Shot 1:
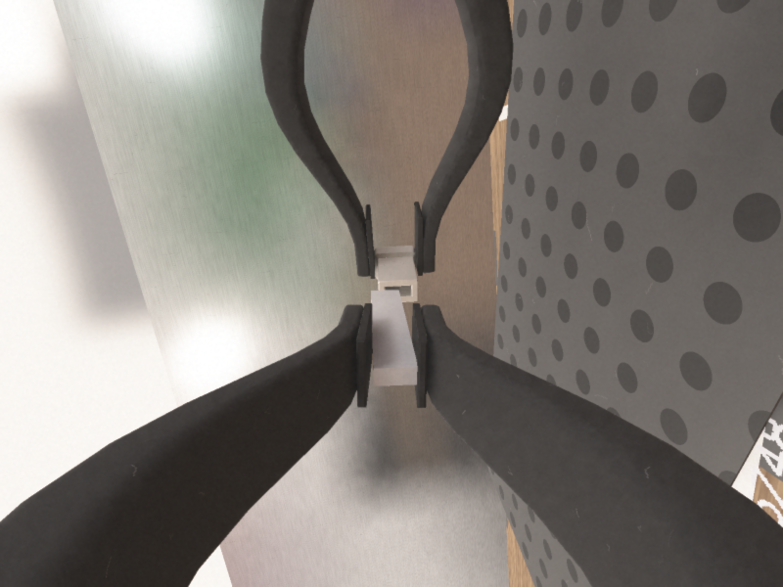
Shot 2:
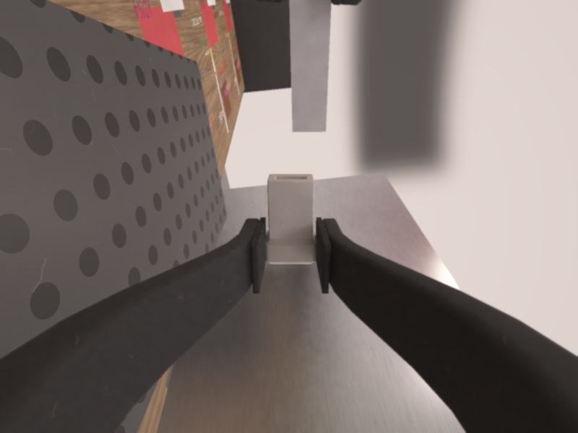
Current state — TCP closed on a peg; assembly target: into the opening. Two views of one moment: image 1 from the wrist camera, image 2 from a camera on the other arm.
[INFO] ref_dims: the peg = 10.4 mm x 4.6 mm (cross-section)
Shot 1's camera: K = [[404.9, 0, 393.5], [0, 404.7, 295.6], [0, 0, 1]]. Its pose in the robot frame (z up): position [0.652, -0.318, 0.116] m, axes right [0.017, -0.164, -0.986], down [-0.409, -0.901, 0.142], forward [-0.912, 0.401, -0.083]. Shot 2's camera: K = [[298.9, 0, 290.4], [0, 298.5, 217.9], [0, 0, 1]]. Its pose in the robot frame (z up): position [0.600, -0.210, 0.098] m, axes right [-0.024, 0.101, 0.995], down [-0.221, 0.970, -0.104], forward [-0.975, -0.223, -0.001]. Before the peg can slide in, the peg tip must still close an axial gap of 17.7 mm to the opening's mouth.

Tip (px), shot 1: [385, 296]
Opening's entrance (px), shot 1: [398, 291]
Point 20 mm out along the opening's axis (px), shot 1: [401, 318]
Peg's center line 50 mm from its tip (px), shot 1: [393, 357]
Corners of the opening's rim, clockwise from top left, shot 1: [385, 287], [411, 285], [411, 296], [385, 297]
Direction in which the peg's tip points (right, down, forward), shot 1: [-0.06, -0.31, 0.95]
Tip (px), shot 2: [309, 129]
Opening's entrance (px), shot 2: [290, 177]
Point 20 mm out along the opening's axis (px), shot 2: [290, 119]
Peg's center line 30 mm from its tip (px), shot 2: [310, 14]
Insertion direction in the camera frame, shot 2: [0.00, 0.92, 0.38]
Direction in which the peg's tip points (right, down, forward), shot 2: [0.03, 0.82, 0.57]
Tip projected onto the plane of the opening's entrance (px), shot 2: [307, 183]
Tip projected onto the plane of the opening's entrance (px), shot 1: [383, 274]

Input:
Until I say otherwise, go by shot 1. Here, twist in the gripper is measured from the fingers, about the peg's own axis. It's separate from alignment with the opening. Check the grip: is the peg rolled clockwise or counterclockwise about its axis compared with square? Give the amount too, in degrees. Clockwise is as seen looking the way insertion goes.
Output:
Counterclockwise, 1°

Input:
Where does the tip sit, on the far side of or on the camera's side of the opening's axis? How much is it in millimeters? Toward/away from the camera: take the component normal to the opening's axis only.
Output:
Camera's side, 8.9 mm

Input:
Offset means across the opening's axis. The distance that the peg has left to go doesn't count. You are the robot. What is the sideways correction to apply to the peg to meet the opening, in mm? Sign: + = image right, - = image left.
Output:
+5.5 mm

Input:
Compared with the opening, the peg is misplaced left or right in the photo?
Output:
Left

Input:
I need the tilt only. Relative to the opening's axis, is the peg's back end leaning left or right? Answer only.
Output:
Right

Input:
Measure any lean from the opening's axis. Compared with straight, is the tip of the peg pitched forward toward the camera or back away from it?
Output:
The tip is pitched back away from the camera.

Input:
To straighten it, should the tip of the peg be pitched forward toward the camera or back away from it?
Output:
The tip should be pitched forward toward the camera.

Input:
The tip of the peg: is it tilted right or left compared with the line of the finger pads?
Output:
Left

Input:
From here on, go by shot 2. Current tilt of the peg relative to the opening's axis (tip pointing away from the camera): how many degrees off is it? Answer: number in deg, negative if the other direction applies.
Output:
12

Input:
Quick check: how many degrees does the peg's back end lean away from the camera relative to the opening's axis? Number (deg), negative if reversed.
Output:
-12
